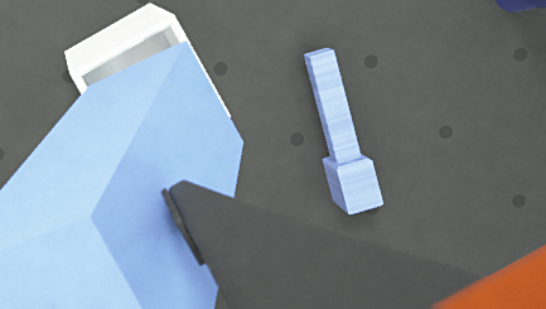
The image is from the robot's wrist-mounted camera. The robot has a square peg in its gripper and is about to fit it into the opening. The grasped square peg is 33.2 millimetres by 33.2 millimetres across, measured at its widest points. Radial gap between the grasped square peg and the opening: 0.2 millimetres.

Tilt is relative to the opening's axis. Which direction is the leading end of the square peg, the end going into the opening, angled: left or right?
right

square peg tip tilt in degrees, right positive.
20

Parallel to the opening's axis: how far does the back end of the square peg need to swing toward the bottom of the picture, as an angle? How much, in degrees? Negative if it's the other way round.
-8

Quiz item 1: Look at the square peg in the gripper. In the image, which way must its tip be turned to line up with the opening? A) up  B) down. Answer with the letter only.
B
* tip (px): (163, 113)
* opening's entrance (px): (151, 95)
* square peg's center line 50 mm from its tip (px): (124, 195)
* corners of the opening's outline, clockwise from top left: (80, 76), (171, 25), (220, 114), (131, 164)
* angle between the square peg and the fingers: 22°
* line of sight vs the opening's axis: 15°
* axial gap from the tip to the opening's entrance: 23.8 mm
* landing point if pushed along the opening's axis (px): (150, 95)
